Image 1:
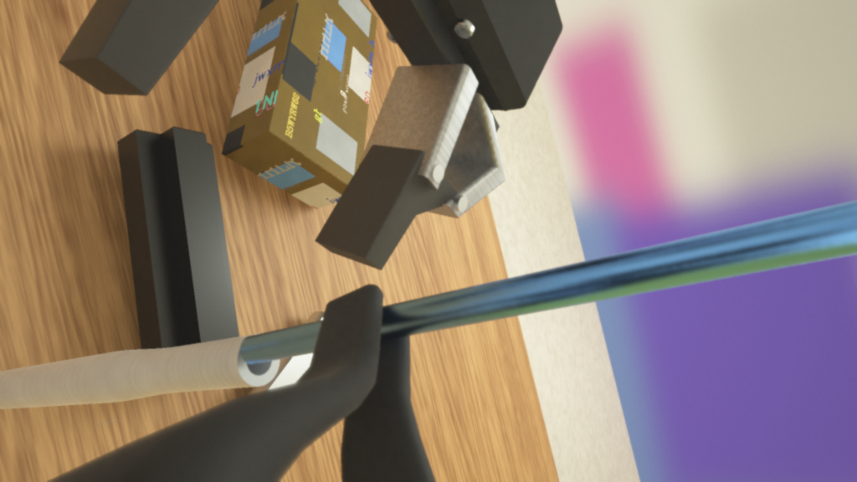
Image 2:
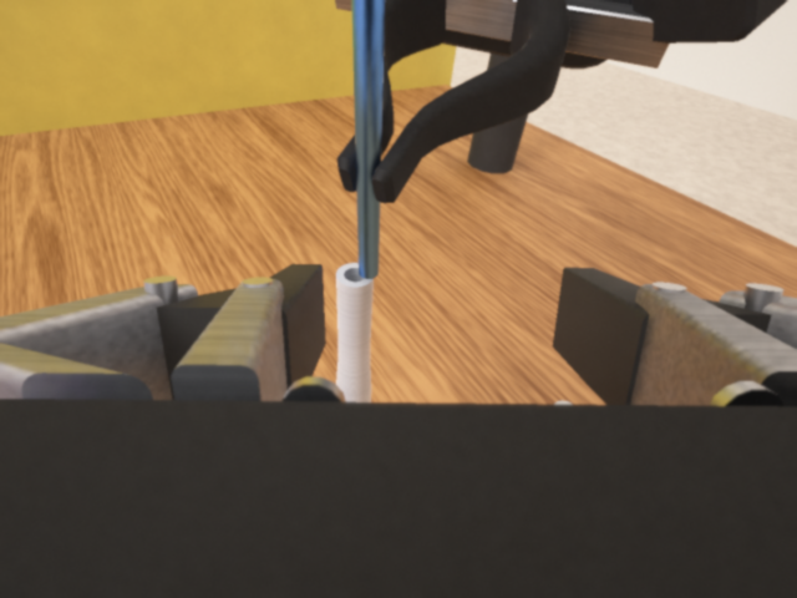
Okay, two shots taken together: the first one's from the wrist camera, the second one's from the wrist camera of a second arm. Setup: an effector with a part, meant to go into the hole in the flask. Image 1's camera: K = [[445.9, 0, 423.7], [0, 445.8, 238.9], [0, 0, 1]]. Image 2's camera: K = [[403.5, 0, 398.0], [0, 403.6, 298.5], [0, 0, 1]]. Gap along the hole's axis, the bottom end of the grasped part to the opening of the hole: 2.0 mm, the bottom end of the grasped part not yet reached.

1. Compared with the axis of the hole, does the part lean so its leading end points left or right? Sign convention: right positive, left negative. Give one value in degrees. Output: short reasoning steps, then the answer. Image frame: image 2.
Leading end at x=368, y=272
50 mm back along its center line: x=368, y=96
If it were straight, that would be at x=375, y=92
The difference has a component of 7.5 px left
At about 4.71 px/mm, that's 7.5 / 4.71 = 1.6 mm
Its rear end leans asin(1.6 / 50) = 2° that way, so its leading end points right
=> 2

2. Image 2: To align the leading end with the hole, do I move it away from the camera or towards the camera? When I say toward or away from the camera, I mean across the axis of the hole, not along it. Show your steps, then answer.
Image 2: leading end at x=368, y=272, hole at x=355, y=274
Image 1: leading end at x=251, y=349, hole at x=259, y=359
Let g be the gap along the axis, d the offset away from image 2's camera, and s the offset to the right in image 2
s ≈ 4.0 mm
In image 2 it looks 0.8 mm out along the axis: 0.77 g + 0.64 d - 0.01 s = 0.8
In image 1 it looks -2.2 mm across the axis (down is positive): 0.96 d - 0.29 s = -2.2
Solving: g = 2.0 mm, d = -1.1 mm
=> Away

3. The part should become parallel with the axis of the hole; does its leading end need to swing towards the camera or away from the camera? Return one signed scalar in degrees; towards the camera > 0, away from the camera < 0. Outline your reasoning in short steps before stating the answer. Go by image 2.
If it were straight, the part would be seen about 51° from end-on
It's seen about 47° from end-on
Its rear end leans 51 - 47 = 4° towards the camera, so its leading end points away from the camera
=> 4
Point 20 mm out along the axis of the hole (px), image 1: x=325, y=351
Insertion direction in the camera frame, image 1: [-0.84, 0.21, 0.49]
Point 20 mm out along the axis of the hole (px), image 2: x=355, y=217
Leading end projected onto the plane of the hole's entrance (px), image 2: x=368, y=277
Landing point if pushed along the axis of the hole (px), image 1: x=245, y=350

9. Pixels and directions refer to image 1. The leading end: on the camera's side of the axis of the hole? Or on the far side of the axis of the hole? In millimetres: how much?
Camera's side, 3.5 mm

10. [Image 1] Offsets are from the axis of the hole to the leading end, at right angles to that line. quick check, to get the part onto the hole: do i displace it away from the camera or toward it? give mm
away from the camera, 3.5 mm
